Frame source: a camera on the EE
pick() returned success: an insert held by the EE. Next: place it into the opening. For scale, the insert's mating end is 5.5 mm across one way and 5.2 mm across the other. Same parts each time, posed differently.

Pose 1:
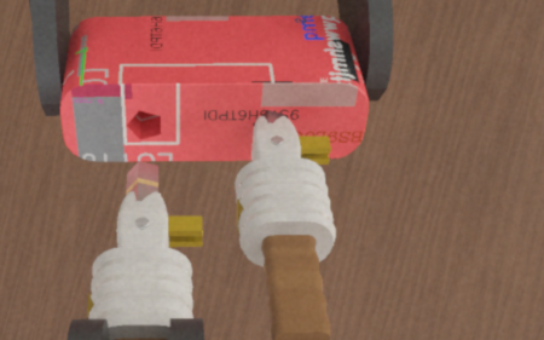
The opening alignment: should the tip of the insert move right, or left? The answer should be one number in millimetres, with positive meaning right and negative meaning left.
0
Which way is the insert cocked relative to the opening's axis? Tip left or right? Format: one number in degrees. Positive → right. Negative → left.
0
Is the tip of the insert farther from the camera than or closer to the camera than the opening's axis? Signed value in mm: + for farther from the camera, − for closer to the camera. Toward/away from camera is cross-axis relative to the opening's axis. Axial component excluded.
0
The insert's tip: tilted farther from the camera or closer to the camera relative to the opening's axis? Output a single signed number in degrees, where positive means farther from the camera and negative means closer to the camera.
0

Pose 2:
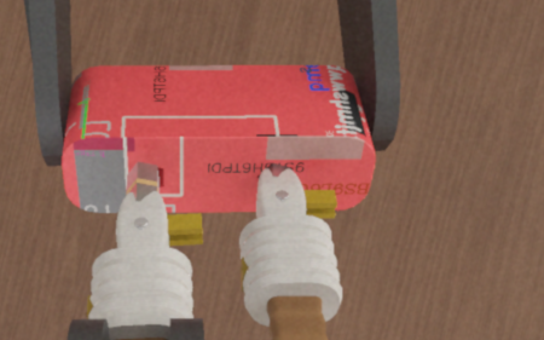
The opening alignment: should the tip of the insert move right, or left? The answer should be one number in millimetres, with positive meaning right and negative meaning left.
+1
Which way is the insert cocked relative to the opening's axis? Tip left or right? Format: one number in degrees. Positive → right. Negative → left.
0
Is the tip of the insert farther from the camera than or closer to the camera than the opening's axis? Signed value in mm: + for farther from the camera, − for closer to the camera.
-5
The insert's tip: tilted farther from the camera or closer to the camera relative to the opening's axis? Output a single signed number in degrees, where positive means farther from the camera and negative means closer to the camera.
-1

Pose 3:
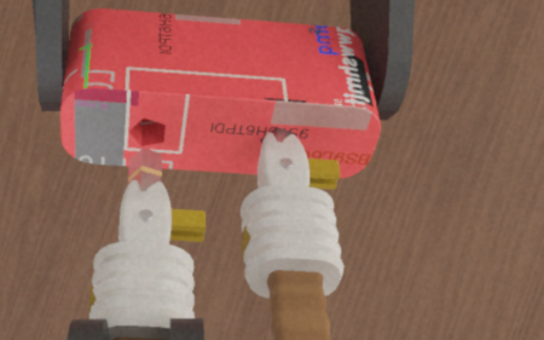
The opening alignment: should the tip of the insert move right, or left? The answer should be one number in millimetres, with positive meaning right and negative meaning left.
0
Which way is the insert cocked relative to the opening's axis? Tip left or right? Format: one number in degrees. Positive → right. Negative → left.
0
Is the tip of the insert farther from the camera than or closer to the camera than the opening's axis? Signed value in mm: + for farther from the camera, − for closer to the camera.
0
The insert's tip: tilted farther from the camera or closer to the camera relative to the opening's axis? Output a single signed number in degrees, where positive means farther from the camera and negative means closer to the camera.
0
